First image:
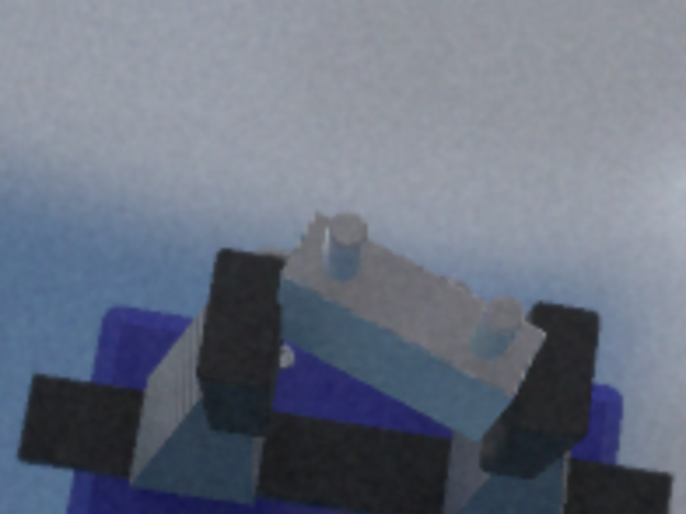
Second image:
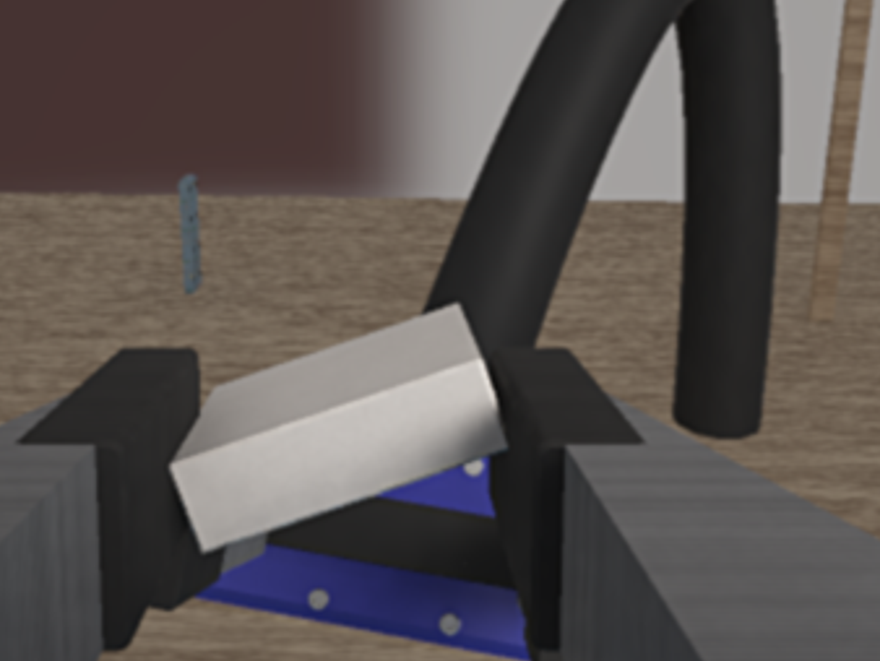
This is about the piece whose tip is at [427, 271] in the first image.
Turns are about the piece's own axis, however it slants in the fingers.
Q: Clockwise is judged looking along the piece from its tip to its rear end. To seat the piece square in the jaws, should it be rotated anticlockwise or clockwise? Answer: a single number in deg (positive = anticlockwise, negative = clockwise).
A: 19.4
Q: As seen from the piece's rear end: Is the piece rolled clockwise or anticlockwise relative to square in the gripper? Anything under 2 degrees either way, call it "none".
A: Anticlockwise
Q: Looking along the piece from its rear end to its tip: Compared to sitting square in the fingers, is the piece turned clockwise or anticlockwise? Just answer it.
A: Anticlockwise
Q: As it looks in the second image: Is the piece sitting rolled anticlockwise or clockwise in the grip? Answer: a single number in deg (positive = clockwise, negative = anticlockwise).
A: -19.4
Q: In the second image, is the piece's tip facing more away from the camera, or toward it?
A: Away
